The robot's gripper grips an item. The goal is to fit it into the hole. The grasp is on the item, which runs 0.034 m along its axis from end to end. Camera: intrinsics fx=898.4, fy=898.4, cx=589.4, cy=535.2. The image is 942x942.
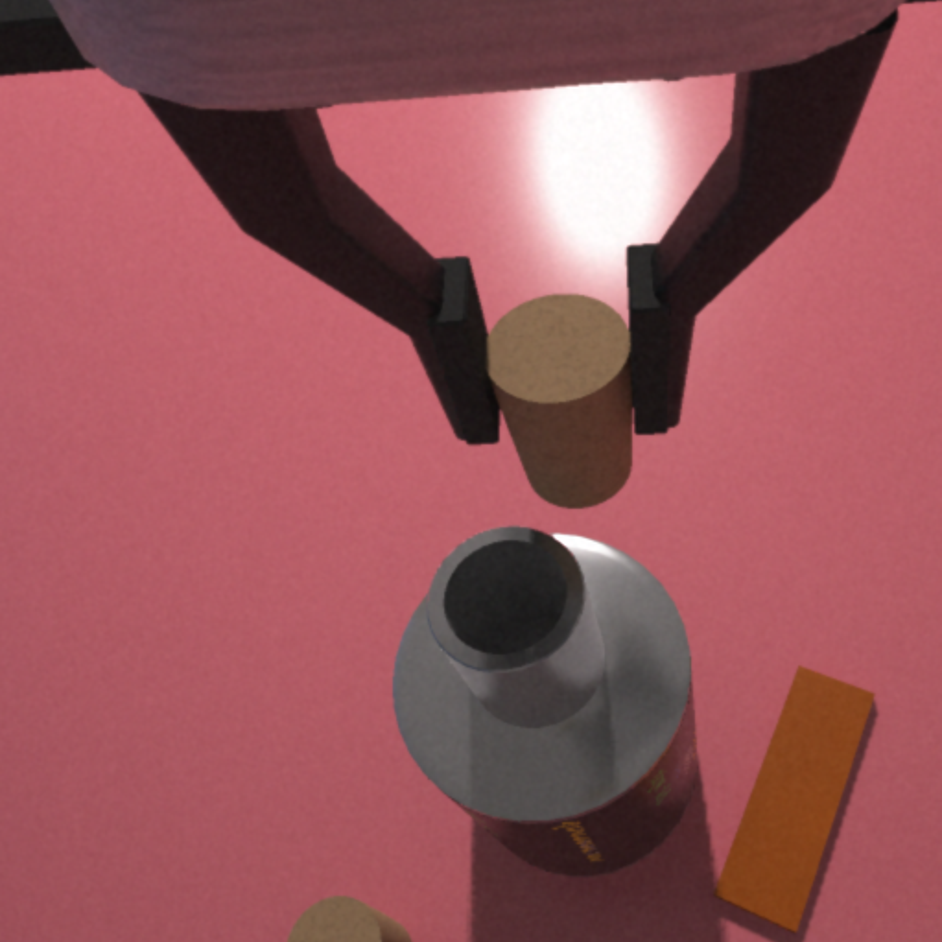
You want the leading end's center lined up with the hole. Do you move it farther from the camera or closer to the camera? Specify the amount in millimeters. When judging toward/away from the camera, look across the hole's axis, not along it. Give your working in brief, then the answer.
Leading end at [579, 464], hole at [504, 595]
Gap along the axis ≈ 3.1 mm
Pushed straight in, it lands at [581, 473]
Its miss has a component of 90.7 px farther from the camera
Scale that way ≈ 4.38 px/mm
Offset = 90.7 / 4.38 = 20.7 mm
Answer: closer, 20.7 mm

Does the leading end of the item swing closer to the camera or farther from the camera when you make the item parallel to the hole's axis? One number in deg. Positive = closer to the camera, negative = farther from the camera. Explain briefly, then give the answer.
Leading end at [579, 464]
30 mm back along its center line: [559, 360]
If it were straight, that would be at [555, 368]
The difference has a component of 6.1 px farther from the camera
At about 4.54 px/mm, that's 6.1 / 4.54 = 1.3 mm
Its back end leans asin(1.3 / 30) = 2° that way, so its leading end points closer to the camera
Answer: -2
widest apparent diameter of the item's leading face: 106 px
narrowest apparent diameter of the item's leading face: 85 px
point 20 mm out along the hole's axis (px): [481, 546]
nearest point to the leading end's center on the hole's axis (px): [501, 588]
